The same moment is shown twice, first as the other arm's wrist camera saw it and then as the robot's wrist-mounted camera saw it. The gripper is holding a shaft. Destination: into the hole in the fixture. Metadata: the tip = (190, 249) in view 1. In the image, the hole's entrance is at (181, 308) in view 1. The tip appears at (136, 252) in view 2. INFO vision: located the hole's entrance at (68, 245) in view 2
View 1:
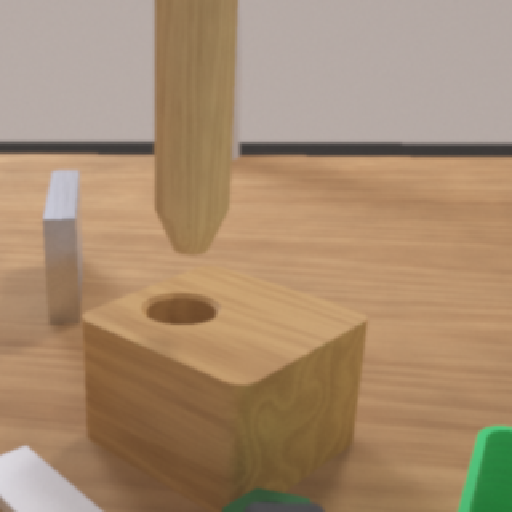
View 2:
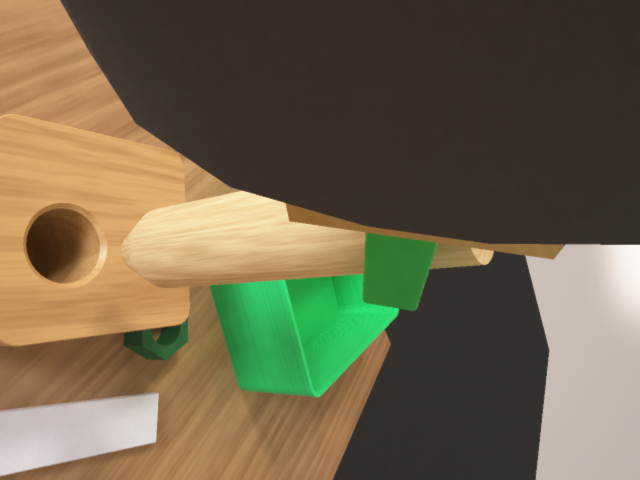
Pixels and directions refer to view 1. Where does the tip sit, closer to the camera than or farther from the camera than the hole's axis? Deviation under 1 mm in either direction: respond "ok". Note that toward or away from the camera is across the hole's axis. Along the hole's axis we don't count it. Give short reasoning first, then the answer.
View 1: tip at (190, 249), hole at (181, 308)
View 2: tip at (136, 252), hole at (68, 245)
Let g be the gap along the axis, d the offset away from view 1's camera, and s the offset to the right in view 1
s ≈ 3.6 mm
In view 1 it looks 23.7 mm out along the axis: 0.91 g + 0.41 d = 23.7
In view 2 it looks 7.1 mm across the axis (down is positive): -0.86 d - 0.5 s = 7.1
Solving: g = 30.7 mm, d = -10.3 mm
So: Closer

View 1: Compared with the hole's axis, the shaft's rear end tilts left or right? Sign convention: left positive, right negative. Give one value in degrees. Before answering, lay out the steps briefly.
Tip at (190, 249)
50 mm back along its center line: (193, 123)
If it were straight, that would be at (193, 123)
The difference has a component of 0.0 px right
At about 2.7 px/mm, that's 0.0 / 2.7 = 0.0 mm
Its rear end leans asin(0.0 / 50) = 0° that way
So: 0
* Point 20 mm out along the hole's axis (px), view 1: (181, 264)
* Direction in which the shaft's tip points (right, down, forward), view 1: [0.05, 0.91, 0.42]
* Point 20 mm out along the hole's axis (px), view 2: (97, 240)
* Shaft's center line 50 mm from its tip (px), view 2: (232, 238)
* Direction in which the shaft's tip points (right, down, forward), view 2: [-0.83, 0.10, 0.55]
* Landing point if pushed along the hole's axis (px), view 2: (90, 258)
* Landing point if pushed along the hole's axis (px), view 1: (189, 318)
